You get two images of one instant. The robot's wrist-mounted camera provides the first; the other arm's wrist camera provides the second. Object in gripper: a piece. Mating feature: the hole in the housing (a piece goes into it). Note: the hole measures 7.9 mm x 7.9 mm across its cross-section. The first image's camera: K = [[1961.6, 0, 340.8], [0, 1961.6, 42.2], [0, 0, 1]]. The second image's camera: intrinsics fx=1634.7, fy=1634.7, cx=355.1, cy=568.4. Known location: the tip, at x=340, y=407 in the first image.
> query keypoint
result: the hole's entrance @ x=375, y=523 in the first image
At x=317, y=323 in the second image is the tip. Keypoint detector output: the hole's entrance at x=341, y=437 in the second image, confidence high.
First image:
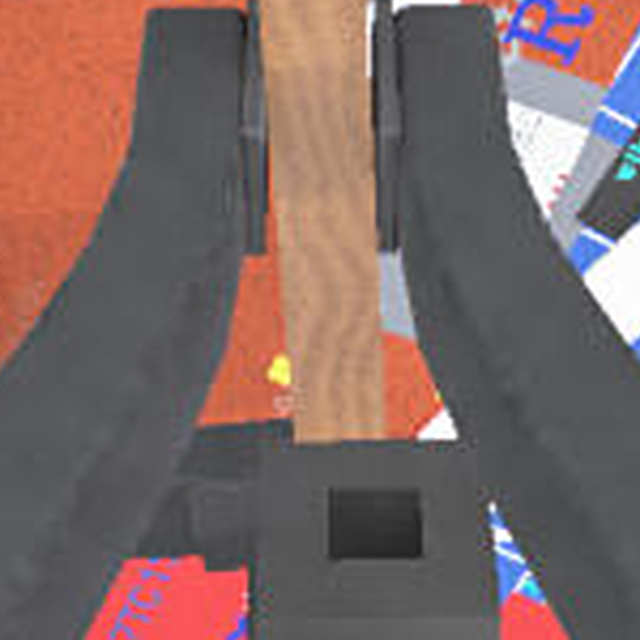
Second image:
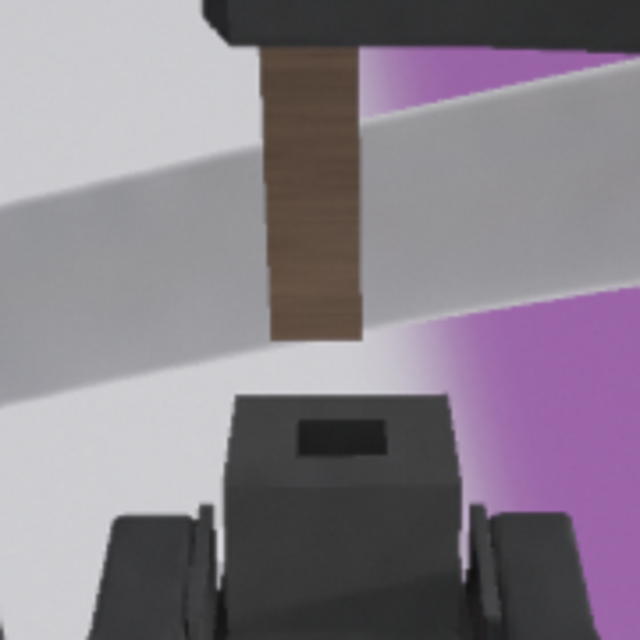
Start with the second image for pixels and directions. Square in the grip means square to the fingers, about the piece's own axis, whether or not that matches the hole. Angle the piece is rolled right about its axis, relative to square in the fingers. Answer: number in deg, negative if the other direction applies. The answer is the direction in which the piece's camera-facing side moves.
0
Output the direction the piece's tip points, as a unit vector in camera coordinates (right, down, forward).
[0.01, 0.86, 0.52]
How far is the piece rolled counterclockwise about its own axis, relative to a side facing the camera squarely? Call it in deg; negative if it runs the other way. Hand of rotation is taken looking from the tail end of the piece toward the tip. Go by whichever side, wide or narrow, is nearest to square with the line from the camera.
-1
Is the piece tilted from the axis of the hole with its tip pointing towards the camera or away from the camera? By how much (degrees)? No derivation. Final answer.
3° away
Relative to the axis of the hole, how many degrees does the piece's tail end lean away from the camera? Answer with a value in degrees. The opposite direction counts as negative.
-3
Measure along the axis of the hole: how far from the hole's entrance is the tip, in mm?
11.6 mm
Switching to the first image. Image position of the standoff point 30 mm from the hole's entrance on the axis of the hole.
x=379, y=252
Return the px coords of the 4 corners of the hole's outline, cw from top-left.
x=328, y=488, x=419, y=487, x=424, y=559, x=329, y=560
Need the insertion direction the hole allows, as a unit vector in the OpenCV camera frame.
[0.00, 0.83, 0.56]
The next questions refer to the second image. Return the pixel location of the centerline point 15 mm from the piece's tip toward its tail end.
x=312, y=145
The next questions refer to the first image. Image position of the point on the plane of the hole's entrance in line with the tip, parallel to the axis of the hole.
x=340, y=505
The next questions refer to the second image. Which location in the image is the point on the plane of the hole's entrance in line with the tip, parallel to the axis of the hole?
x=318, y=451
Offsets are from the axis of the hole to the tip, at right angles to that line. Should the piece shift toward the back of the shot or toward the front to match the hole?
Toward the back
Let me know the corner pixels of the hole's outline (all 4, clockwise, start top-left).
x=297, y=419, x=385, y=419, x=388, y=455, x=295, y=456
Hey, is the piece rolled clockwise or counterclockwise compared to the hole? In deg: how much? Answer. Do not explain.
0°
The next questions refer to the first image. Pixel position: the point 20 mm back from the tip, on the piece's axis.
x=328, y=217
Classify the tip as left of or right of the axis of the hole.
left
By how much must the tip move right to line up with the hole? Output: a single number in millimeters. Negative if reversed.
3.0
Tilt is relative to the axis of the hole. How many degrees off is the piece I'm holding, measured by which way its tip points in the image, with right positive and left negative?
3°
